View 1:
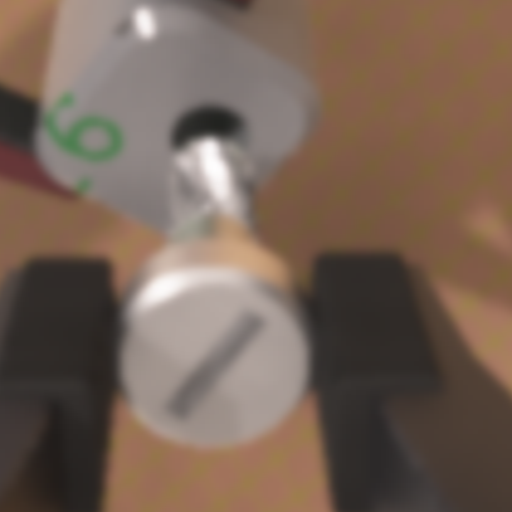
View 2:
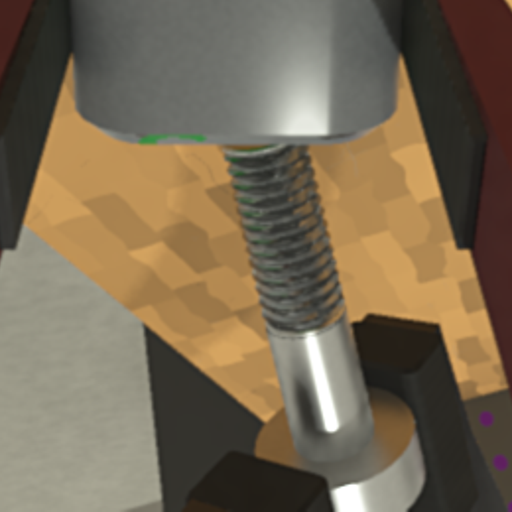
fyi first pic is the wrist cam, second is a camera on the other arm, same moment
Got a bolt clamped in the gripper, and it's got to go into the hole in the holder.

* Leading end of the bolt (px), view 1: (211, 172)
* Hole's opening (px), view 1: (210, 137)
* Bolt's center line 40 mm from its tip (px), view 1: (214, 342)
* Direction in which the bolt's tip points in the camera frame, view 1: [0.02, -0.37, 0.93]
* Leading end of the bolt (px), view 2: (262, 133)
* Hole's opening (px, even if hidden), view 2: (262, 76)
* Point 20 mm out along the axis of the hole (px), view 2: (261, 234)
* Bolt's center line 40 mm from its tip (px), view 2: (339, 455)
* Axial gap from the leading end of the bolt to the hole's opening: 7.1 mm
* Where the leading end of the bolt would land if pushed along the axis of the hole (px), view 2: (262, 76)
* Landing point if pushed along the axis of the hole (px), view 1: (210, 137)
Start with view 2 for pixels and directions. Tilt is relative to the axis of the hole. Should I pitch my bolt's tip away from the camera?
No.
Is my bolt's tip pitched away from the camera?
Yes.
